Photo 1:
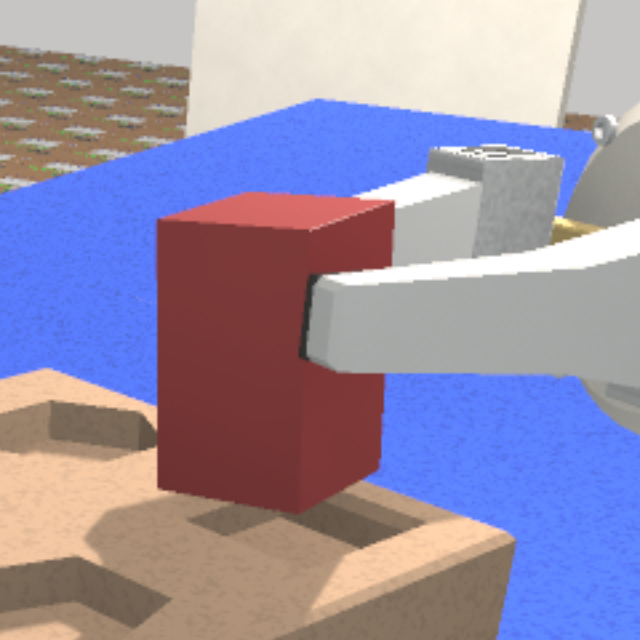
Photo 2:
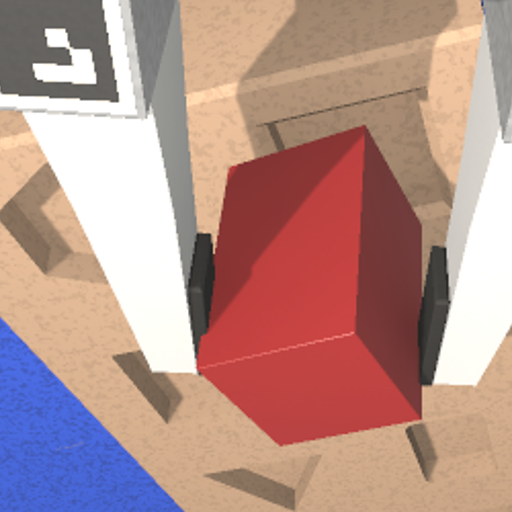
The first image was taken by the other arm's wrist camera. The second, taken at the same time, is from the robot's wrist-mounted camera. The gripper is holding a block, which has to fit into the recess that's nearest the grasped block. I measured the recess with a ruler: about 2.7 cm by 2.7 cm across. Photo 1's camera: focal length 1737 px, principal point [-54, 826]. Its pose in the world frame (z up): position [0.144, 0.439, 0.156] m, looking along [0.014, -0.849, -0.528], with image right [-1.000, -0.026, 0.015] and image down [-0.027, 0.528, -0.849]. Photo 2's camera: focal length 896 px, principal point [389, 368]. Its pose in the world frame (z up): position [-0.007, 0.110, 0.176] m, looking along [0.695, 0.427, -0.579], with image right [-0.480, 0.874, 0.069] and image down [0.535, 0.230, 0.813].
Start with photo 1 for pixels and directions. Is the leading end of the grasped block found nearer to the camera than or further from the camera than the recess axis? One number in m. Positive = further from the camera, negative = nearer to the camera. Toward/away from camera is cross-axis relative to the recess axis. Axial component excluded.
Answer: 0.0038
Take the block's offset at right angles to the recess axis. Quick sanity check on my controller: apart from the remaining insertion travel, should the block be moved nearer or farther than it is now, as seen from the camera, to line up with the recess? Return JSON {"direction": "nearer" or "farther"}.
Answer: {"direction": "nearer"}
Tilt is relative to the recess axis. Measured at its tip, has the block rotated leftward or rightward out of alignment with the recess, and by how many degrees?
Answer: Rightward, 5°
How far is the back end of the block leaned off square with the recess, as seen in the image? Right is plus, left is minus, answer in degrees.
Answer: -5°
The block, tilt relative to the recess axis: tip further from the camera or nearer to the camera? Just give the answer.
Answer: Nearer
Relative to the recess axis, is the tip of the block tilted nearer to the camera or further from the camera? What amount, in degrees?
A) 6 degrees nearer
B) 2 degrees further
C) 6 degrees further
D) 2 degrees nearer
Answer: D
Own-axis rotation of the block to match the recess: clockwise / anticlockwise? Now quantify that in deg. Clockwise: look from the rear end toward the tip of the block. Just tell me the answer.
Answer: Clockwise, 10 degrees
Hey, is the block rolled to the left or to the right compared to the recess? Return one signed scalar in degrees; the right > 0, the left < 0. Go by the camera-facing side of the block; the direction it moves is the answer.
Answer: 10
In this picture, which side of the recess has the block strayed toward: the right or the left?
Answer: It has strayed toward the left.
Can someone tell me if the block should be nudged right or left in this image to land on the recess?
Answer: It should be nudged right.
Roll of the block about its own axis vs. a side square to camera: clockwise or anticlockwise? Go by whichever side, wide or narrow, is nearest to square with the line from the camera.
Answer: Clockwise
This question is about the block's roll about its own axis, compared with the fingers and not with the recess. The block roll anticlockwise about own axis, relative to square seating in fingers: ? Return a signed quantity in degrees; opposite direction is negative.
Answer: 28
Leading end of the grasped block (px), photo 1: [269, 479]
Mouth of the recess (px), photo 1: [294, 516]
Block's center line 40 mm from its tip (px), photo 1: [275, 228]
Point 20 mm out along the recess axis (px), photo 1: [309, 397]
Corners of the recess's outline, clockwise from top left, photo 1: [177, 511], [285, 475], [412, 522], [304, 562]
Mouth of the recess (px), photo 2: [360, 172]
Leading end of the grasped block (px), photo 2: [328, 196]
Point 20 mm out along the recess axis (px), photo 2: [365, 251]
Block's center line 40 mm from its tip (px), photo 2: [314, 380]
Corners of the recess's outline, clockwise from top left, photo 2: [266, 132], [417, 98], [444, 208], [311, 236]
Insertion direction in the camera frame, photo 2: [-0.07, -0.81, 0.58]
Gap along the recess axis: 0.0045 m
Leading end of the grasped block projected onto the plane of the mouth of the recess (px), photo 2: [327, 179]
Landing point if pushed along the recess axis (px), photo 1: [266, 505]
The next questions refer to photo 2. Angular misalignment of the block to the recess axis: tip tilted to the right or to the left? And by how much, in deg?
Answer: Right, 5 degrees
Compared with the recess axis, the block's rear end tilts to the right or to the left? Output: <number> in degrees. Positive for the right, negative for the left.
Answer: -5
